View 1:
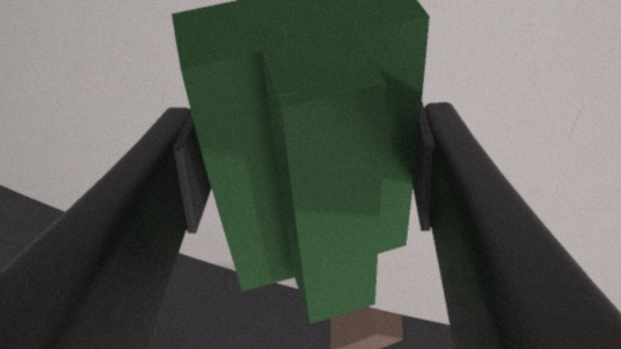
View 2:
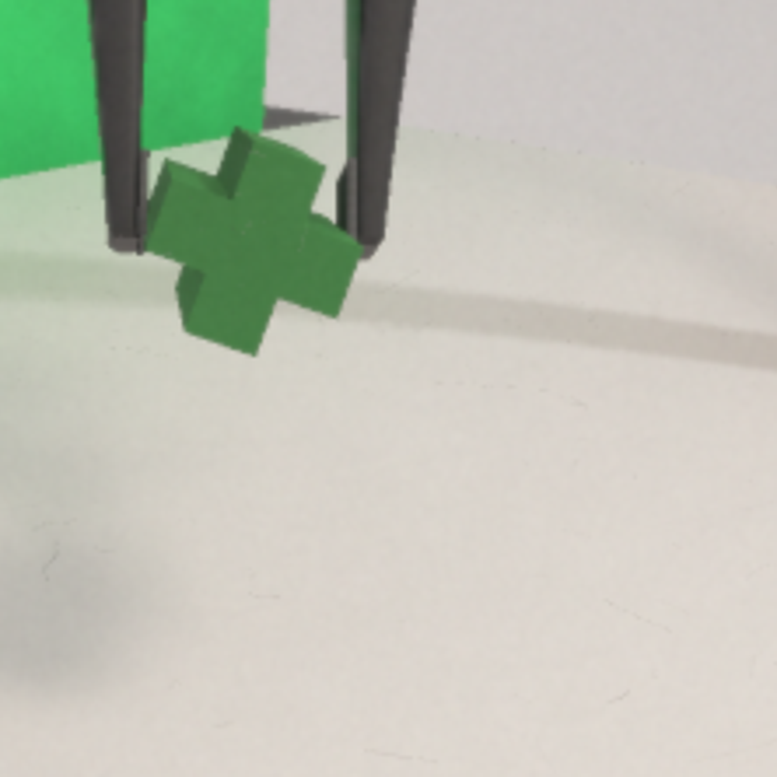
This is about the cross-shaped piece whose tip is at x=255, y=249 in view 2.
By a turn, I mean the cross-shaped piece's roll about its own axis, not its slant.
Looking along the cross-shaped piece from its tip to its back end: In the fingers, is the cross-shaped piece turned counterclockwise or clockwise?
Clockwise
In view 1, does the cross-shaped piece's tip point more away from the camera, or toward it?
Away
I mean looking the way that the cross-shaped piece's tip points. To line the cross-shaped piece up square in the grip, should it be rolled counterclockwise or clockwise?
Clockwise
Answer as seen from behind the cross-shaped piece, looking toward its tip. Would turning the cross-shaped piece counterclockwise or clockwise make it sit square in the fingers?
Clockwise
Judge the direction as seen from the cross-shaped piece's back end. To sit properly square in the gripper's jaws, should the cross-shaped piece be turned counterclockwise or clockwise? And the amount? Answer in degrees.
17.8° clockwise
